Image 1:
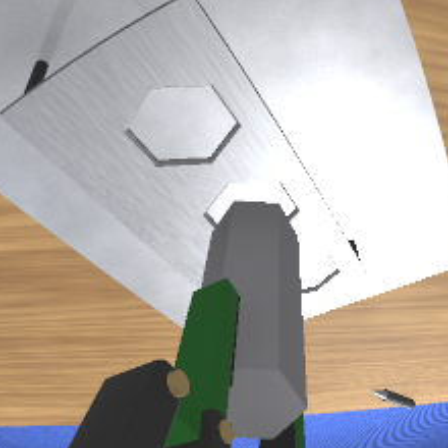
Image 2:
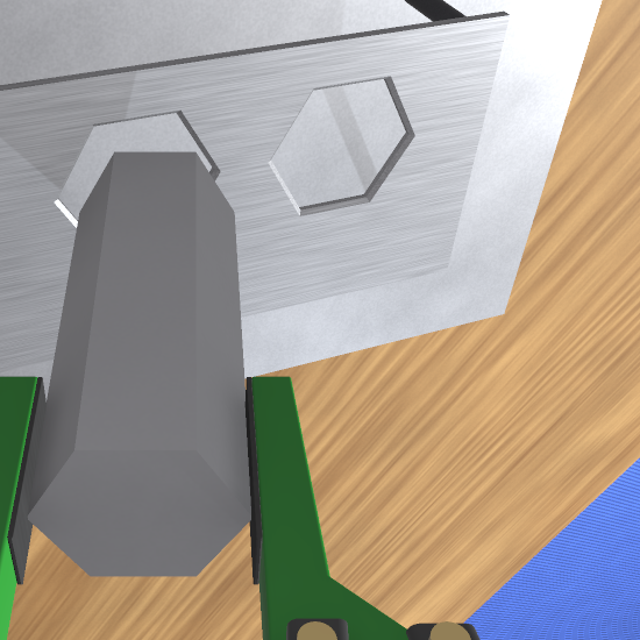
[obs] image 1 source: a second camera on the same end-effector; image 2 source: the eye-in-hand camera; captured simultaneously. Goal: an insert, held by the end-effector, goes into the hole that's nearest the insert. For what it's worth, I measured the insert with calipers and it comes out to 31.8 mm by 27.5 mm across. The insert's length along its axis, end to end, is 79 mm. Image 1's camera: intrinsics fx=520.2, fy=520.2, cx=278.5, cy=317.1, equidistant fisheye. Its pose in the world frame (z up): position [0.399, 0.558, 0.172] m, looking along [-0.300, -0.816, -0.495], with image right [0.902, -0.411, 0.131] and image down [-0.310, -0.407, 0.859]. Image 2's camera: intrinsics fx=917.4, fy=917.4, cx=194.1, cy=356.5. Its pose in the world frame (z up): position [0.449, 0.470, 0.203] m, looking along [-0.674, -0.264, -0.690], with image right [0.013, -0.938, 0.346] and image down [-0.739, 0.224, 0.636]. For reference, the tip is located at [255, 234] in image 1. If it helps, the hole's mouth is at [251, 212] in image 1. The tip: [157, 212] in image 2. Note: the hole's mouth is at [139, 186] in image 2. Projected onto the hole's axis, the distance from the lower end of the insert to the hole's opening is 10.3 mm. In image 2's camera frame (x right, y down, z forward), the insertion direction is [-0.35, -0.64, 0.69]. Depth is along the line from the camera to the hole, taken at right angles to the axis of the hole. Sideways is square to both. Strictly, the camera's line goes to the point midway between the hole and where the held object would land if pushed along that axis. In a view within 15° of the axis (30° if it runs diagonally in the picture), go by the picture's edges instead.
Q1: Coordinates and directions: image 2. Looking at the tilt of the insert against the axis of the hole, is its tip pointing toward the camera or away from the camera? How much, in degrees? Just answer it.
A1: Away, 10°
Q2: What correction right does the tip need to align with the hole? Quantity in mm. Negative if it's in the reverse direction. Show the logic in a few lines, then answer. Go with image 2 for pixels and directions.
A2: Tip at [157, 212], hole at [139, 186]
Gap along the axis ≈ 10.3 mm
Pushed straight in, it lands at [141, 186]
Its miss has a component of 2.0 px right
Scale that way ≈ 4.71 px/mm
Offset = 2.0 / 4.71 = 0.4 mm
Answer: -0.4
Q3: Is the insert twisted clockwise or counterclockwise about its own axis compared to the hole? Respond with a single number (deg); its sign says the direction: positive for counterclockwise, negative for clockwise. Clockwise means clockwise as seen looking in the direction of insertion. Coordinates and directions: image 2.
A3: +1
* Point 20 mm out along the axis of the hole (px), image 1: [257, 254]
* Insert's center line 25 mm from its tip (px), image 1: [252, 275]
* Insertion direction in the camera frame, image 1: [-0.13, -0.86, 0.49]
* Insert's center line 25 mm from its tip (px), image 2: [152, 285]
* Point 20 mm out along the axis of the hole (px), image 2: [170, 238]
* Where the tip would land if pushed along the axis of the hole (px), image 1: [252, 213]
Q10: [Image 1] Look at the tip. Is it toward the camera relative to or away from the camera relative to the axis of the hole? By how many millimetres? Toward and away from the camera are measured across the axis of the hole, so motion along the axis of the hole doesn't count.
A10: Away, 0.5 mm
